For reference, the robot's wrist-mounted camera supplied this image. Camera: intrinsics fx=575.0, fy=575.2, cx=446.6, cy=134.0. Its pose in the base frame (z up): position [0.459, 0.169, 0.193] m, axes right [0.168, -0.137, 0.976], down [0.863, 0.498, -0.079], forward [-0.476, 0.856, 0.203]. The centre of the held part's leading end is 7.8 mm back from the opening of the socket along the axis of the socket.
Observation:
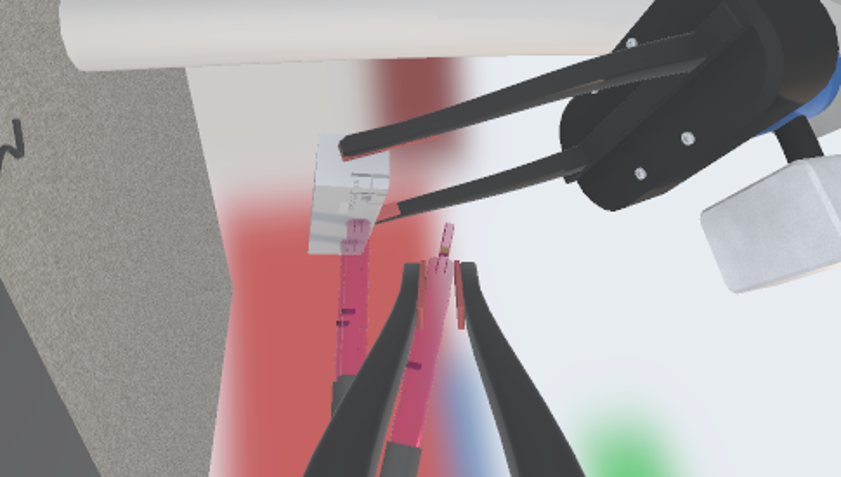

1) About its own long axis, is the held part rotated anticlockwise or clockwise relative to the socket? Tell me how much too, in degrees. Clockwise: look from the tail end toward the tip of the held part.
Unclear from this view: probably between 7 degrees anticlockwise and 73 degrees anticlockwise. I'd look again from closer, or from another side.
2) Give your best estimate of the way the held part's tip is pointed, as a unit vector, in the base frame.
[-0.93, -0.04, 0.35]
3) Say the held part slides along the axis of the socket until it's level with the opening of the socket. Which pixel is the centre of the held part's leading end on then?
(449, 199)
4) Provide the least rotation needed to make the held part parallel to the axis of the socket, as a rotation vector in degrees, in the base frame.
[1, -13, 0]
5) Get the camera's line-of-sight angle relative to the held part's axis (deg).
70
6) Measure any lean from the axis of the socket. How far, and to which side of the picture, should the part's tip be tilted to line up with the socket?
13° to the left
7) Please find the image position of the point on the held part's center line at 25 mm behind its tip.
(432, 312)
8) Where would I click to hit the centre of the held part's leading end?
(450, 225)
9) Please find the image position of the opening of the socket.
(366, 198)
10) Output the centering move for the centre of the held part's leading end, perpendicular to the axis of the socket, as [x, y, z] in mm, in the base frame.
[-3.1, 0.2, -23.9]
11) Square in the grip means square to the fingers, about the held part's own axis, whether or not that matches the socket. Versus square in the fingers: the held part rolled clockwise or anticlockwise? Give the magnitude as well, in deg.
Can't tell exactly from this view: probably between 48 degrees clockwise and 19 degrees anticlockwise. I'd look again from closer, or from another side.
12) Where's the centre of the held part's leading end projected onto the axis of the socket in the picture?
(365, 224)
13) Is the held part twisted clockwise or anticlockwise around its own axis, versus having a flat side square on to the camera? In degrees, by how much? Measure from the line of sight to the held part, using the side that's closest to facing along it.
Can't tell exactly from this view: somewhere between 24 degrees clockwise and 42 degrees anticlockwise. I'd look again from closer, or from another side.
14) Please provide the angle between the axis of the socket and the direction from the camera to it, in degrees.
69
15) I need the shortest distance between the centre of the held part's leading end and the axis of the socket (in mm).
24.1
